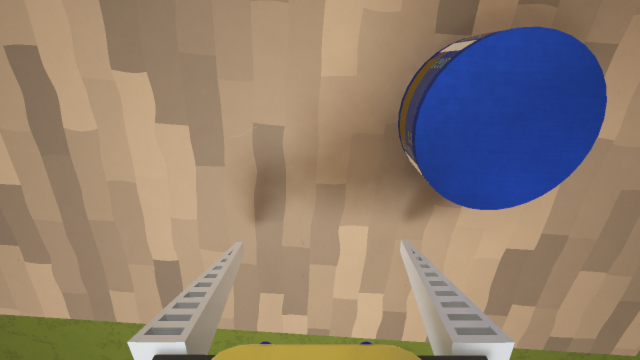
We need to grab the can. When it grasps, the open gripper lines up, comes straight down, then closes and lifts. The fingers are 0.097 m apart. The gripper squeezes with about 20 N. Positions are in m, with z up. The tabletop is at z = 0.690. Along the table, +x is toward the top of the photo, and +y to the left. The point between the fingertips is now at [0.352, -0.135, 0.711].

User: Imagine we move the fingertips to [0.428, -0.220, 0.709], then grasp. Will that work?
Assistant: Yes.
